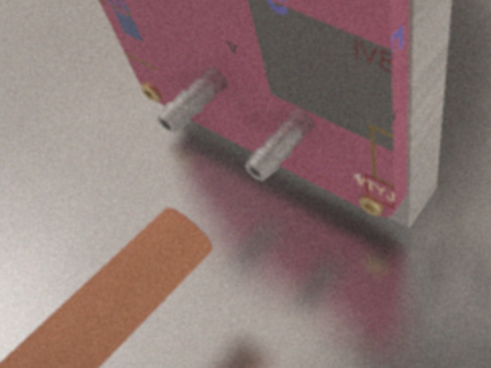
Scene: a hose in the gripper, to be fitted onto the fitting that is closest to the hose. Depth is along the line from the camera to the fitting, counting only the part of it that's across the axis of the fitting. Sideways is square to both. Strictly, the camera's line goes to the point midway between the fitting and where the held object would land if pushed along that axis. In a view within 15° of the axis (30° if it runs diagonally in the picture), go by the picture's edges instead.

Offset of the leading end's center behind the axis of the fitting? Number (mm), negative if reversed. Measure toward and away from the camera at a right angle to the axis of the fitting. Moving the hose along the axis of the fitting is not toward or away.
3
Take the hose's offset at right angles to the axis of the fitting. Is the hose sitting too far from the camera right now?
Yes
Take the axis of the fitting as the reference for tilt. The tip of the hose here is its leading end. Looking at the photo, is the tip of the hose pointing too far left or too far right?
It's pointing too far right.
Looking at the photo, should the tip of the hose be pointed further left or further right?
It should be pointed further left.
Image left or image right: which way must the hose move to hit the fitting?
Image right
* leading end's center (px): [190, 228]
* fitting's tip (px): [254, 172]
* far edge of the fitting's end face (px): [251, 175]
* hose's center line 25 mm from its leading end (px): [74, 342]
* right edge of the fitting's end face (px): [263, 179]
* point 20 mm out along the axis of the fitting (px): [181, 252]
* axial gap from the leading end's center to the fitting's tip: 15 mm
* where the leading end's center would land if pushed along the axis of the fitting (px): [244, 170]
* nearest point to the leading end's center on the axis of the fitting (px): [200, 231]
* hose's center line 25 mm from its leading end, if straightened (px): [79, 346]
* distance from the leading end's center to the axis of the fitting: 3 mm
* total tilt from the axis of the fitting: 3 degrees
